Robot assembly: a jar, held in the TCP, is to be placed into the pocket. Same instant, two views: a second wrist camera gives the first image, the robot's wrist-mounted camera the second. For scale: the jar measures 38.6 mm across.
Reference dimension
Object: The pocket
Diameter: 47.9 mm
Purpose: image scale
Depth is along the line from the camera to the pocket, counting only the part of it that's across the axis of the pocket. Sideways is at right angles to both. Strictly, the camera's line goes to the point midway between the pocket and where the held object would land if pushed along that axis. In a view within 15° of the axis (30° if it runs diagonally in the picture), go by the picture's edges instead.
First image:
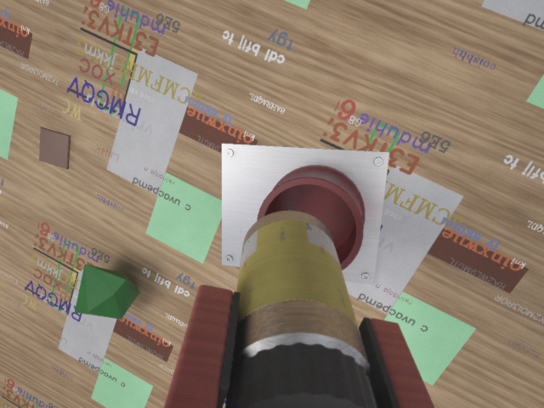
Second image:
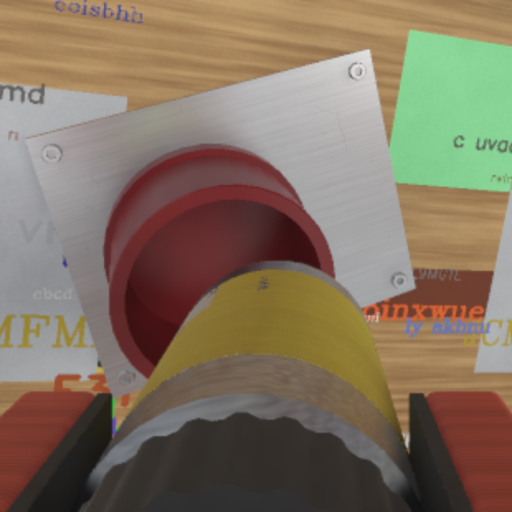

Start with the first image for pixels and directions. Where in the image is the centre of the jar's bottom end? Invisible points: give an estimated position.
[287, 247]

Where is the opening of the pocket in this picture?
[308, 230]

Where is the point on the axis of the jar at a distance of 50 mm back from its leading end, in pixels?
[294, 345]

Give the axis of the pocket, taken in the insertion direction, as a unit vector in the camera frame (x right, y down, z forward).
[0.23, -0.22, 0.95]

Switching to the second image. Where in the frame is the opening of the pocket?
[227, 294]

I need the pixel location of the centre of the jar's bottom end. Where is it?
[277, 354]

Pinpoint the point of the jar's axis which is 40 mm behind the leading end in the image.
[263, 464]

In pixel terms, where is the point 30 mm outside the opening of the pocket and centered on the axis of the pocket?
[252, 361]

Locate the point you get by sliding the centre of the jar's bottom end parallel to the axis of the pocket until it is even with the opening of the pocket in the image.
[249, 291]

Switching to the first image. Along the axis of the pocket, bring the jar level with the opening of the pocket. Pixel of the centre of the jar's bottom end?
[298, 227]

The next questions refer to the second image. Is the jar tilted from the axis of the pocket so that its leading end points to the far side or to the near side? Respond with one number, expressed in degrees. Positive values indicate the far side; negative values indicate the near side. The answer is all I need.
15

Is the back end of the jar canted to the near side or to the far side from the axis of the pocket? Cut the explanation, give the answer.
near side

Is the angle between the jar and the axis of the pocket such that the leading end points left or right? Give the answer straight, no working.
right

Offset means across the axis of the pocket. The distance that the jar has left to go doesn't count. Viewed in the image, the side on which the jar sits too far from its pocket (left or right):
Right
